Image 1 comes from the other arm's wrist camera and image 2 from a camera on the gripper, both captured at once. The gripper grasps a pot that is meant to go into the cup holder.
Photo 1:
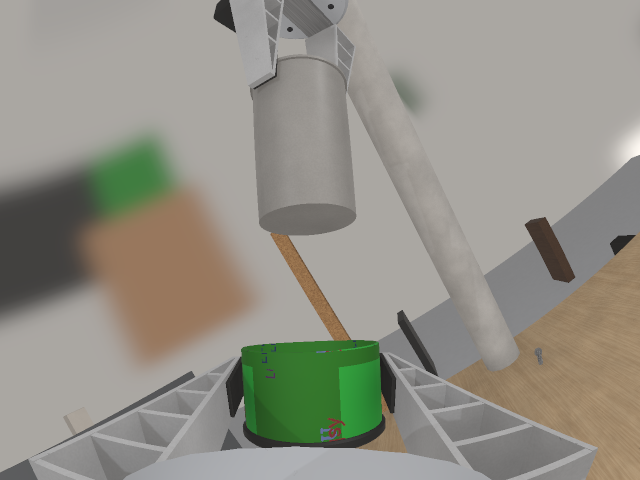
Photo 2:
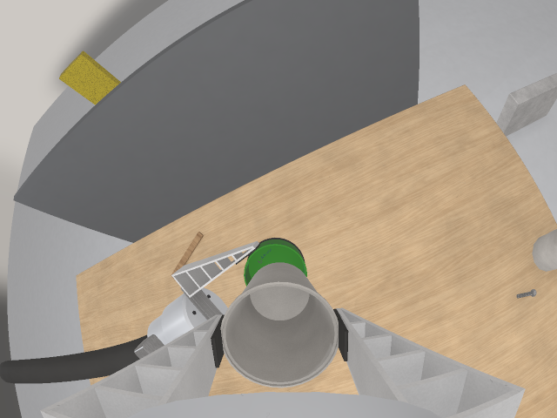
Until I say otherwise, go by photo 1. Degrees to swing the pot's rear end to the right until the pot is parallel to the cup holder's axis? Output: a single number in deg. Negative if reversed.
+2

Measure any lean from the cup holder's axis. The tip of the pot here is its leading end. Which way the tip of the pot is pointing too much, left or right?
It points too much to the right.

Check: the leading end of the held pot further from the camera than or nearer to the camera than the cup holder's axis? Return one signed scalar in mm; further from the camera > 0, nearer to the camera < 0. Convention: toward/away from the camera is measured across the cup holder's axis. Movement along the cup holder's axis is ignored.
+4

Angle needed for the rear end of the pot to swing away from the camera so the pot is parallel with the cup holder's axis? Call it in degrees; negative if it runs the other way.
-1

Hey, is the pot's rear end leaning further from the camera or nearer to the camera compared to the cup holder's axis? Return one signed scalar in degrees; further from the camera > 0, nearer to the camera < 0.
+1

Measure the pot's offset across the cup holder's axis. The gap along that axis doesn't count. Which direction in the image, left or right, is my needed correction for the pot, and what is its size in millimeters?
Left, 2 mm
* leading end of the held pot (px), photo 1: (307, 221)
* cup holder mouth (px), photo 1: (310, 345)
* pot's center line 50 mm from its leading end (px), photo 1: (302, 138)
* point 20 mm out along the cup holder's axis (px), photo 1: (308, 303)
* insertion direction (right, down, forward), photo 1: [0.05, 0.97, -0.24]
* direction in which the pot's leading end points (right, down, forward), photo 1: [0.08, 0.96, -0.26]
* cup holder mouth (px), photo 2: (275, 275)
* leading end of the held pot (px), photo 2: (279, 292)
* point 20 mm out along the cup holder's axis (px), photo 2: (275, 280)
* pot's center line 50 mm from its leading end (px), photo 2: (279, 313)
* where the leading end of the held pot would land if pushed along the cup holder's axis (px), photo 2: (279, 273)
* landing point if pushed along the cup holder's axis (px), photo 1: (313, 344)

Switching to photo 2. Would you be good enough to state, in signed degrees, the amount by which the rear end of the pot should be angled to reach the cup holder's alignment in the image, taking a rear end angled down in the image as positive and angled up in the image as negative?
+2°

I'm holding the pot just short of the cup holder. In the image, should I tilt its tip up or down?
Up
